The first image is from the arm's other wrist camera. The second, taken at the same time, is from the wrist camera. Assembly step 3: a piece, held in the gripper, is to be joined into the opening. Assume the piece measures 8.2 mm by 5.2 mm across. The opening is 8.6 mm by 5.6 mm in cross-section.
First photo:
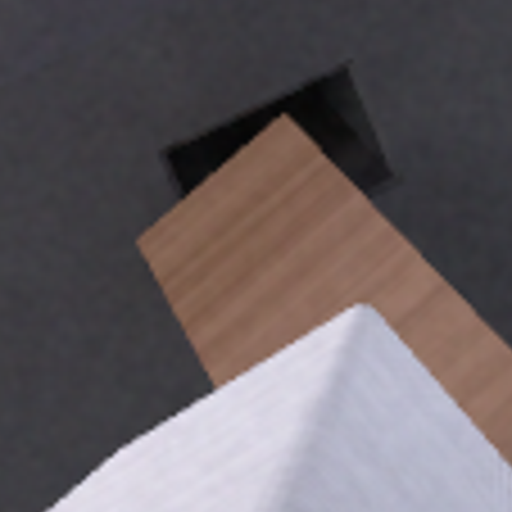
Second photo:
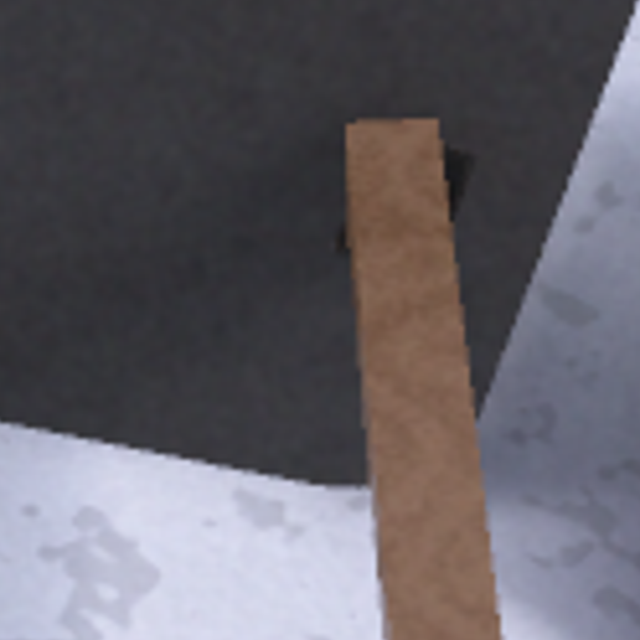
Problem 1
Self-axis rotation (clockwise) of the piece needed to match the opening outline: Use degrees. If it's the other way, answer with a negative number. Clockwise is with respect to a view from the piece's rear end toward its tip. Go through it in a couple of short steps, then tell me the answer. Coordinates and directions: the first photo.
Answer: Across its tip, its midline runs from (174, 283) to (321, 156)
Matched to the opening, that would run from (160, 262) to (334, 177)
So it's rolled about 16° counterclockwise
=> 16
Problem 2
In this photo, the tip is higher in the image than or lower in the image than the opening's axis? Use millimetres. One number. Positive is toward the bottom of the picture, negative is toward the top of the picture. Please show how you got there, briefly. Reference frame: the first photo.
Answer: Tip at (248, 219), opening at (282, 167)
Gap along the axis ≈ 0.5 mm
Pushed straight in, it lands at (245, 216)
Its miss has a component of 45.4 px toward the bottom of the picture
Scale that way ≈ 22.23 px/mm
Offset = 45.4 / 22.23 = 2.0 mm
=> 2.0
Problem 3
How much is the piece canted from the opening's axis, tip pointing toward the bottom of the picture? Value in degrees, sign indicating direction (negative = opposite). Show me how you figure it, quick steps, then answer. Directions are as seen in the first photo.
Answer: Tip at (248, 219)
10 mm back along its center line: (289, 276)
If it were straight, that would be at (298, 296)
The difference has a component of 20.6 px toward the top of the picture
At about 24.13 px/mm, that's 20.6 / 24.13 = 0.9 mm
Its rear end leans asin(0.9 / 10) = 5° that way, so its tip points toward the bottom of the picture
=> 5
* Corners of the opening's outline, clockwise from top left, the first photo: (166, 155), (348, 68), (395, 179), (217, 266)
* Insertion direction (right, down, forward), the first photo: [-0.30, -0.19, 0.94]
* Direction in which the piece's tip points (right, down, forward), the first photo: [-0.26, -0.10, 0.96]
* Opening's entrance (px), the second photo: (403, 204)
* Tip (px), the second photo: (392, 174)
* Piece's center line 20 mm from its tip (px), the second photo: (417, 422)
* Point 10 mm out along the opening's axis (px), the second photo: (400, 319)
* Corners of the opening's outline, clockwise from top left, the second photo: (375, 137), (470, 158), (430, 269), (338, 249)
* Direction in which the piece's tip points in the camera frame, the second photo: [-0.09, -0.63, 0.77]
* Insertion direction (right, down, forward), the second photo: [0.00, -0.61, 0.79]
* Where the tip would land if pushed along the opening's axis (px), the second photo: (392, 169)
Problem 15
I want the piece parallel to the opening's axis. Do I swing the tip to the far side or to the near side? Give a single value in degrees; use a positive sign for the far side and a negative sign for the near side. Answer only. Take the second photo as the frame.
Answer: 1
